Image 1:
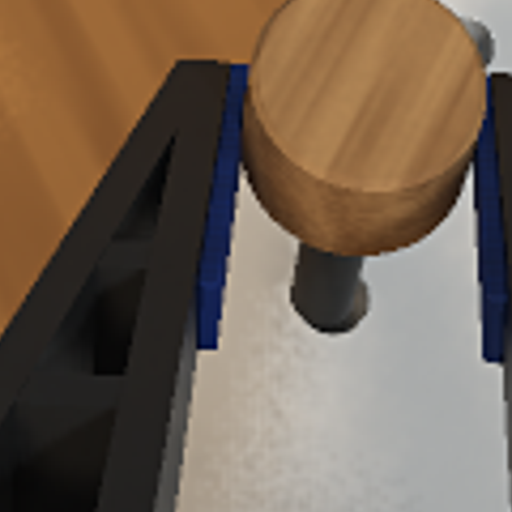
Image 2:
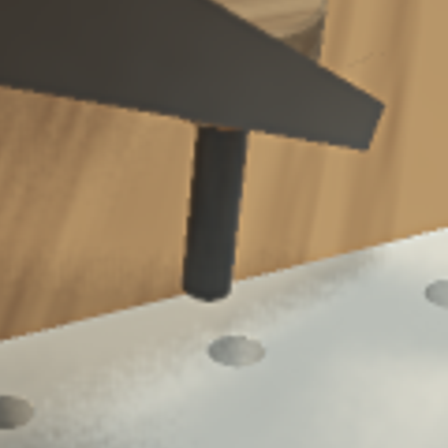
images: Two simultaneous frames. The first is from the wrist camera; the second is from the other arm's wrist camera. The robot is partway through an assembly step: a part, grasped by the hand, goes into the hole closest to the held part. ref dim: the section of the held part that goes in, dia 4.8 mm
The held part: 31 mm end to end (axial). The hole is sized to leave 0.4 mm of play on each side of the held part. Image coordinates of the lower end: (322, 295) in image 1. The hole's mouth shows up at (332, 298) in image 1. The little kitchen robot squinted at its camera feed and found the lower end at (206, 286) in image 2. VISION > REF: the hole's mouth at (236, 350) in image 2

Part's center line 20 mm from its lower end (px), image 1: (351, 160)
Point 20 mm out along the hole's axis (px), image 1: (336, 169)
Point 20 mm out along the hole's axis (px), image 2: (241, 168)
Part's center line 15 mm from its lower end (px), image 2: (220, 150)
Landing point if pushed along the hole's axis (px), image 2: (204, 364)
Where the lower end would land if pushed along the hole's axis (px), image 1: (321, 348)
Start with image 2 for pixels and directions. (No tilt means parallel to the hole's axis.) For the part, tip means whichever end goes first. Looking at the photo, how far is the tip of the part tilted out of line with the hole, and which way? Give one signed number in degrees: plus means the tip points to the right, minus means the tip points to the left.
-4°
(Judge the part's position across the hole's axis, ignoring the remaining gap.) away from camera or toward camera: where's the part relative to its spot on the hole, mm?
toward camera, 2.7 mm
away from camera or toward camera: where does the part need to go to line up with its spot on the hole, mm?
away from camera, 2.7 mm
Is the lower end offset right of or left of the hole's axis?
Left
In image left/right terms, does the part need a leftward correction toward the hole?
No
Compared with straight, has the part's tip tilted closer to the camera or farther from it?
Farther from the camera.
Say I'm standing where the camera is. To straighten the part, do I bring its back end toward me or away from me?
Away
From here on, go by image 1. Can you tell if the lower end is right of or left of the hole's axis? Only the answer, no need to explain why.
Left
